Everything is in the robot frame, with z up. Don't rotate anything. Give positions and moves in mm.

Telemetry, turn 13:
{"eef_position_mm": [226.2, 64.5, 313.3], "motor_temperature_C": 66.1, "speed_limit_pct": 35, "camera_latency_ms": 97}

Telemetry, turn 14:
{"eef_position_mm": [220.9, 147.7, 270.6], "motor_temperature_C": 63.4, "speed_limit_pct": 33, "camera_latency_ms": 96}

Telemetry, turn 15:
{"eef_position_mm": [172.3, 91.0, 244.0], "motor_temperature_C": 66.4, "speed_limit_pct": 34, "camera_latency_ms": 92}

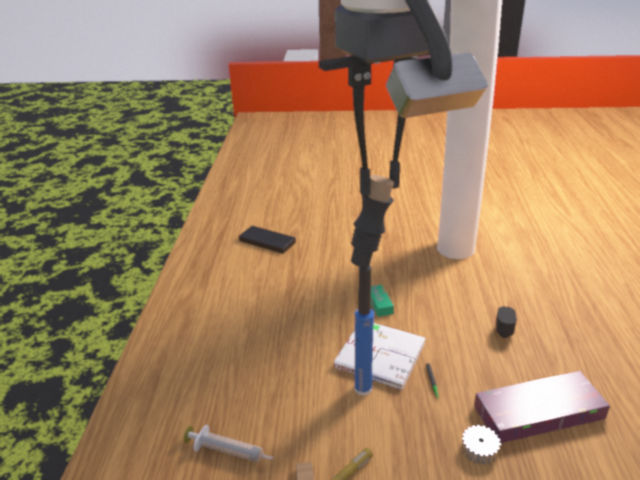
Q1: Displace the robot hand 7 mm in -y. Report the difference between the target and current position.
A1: [0.0, -7.0, 0.0]

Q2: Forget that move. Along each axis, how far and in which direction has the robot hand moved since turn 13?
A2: [-53.9, 26.5, -69.3]
